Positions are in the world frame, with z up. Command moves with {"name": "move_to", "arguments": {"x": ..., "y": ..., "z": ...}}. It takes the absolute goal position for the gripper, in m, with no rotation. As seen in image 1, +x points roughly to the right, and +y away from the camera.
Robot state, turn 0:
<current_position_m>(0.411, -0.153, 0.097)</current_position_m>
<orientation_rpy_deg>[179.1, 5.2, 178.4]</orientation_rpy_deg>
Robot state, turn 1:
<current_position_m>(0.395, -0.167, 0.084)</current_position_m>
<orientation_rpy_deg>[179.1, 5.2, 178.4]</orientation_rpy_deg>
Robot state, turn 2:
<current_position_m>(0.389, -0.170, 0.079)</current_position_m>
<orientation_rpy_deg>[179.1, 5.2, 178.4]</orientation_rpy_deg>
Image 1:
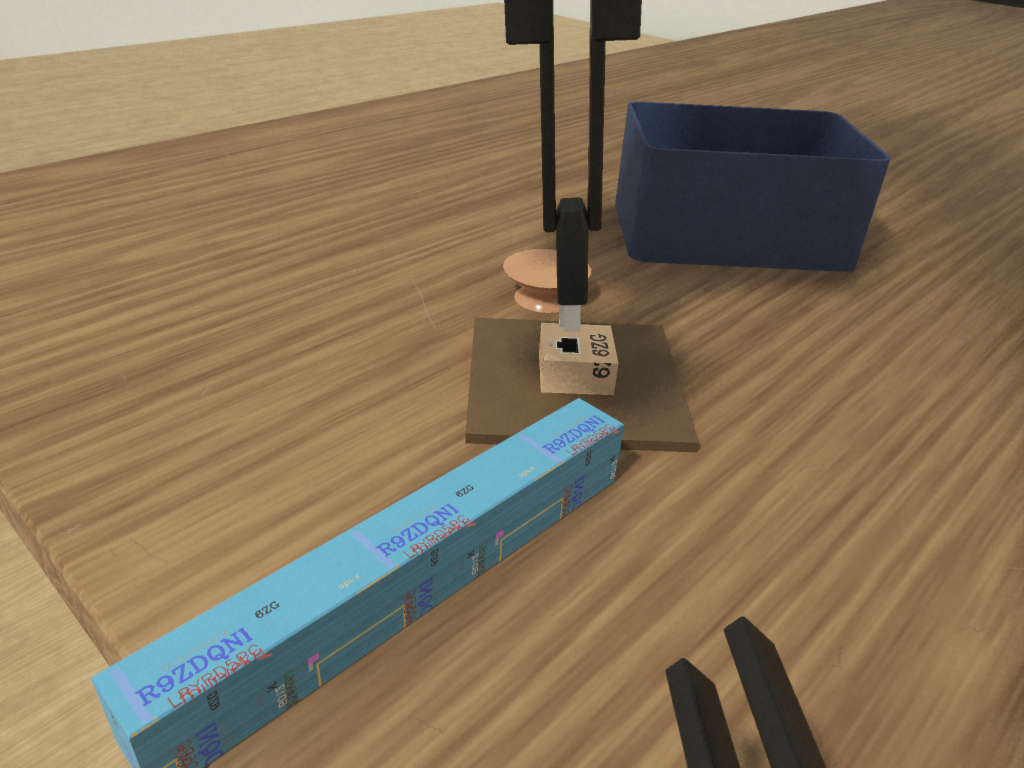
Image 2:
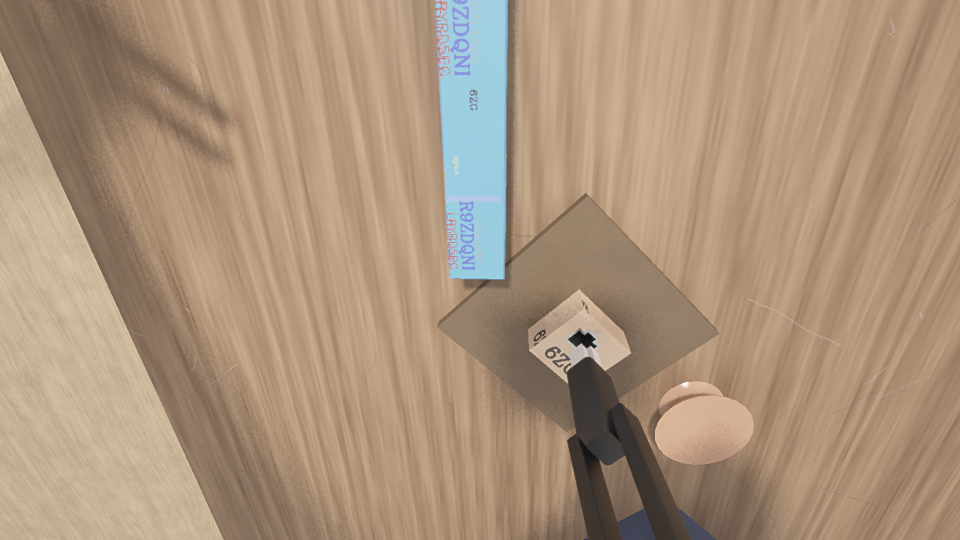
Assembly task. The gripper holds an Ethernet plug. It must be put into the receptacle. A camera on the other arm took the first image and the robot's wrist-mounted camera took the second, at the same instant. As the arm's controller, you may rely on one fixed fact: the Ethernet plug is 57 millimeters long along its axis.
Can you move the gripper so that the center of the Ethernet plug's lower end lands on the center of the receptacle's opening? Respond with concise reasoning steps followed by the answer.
Now at (0.389, -0.170, 0.079)
Move by (0.000, 0.001, -0.011)
x: 0.389 + 0.000 = 0.389
y: -0.170 + 0.001 = -0.169
z: 0.079 - 0.011 = 0.068
So: {"name": "move_to", "arguments": {"x": 0.389, "y": -0.169, "z": 0.068}}

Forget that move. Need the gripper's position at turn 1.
(0.395, -0.167, 0.084)
